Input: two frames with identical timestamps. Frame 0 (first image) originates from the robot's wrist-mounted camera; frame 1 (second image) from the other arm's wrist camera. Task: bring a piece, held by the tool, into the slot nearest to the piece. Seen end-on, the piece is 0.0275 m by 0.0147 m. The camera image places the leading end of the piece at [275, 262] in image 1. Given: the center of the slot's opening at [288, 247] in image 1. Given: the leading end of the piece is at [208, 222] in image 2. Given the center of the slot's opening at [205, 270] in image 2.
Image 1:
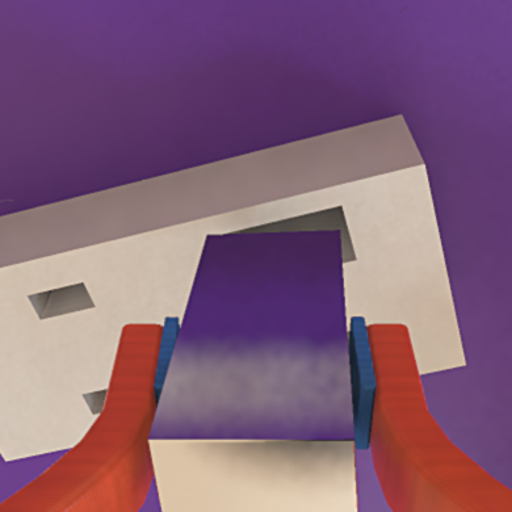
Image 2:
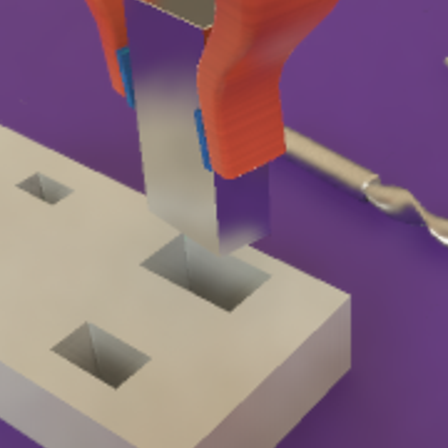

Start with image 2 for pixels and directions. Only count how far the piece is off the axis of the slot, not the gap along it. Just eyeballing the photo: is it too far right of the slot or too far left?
It's too far right.
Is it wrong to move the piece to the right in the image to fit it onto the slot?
Yes
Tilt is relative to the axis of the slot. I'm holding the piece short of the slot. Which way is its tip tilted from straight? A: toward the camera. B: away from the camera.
A
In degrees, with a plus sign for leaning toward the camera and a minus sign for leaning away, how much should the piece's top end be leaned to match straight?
+6°
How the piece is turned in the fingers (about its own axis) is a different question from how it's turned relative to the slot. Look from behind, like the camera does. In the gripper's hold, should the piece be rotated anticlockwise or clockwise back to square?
It should be rotated clockwise by 5 degrees.
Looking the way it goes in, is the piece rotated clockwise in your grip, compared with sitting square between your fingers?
No
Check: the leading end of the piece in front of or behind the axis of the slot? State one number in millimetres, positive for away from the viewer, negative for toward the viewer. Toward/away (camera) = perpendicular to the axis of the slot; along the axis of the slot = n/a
4.8
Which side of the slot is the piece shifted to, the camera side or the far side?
The far side, 4.8 mm.
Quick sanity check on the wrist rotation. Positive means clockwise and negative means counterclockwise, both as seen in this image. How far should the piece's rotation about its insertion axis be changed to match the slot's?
-11°
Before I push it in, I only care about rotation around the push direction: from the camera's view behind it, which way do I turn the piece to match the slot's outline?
Counterclockwise
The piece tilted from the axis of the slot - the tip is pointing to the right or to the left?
Left
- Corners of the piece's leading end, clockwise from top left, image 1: [206, 234], [340, 229], [343, 290], [214, 293]
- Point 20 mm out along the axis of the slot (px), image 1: [293, 308]
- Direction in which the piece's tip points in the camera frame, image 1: [0.08, -0.36, 0.93]
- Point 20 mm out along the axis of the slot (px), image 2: [197, 203]
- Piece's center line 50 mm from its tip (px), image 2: [192, 16]
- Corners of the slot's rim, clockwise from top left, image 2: [138, 264], [183, 231], [272, 275], [229, 312]
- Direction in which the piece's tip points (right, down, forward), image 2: [-0.04, 0.83, 0.56]
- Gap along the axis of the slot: 10.5 mm
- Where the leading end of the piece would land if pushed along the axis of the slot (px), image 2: [212, 256]
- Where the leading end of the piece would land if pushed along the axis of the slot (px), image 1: [274, 232]
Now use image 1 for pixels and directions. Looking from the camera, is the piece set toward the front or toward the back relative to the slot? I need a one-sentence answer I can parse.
It is set toward the front.
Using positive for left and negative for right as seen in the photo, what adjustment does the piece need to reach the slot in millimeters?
-3.0 mm
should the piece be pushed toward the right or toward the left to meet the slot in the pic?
toward the right
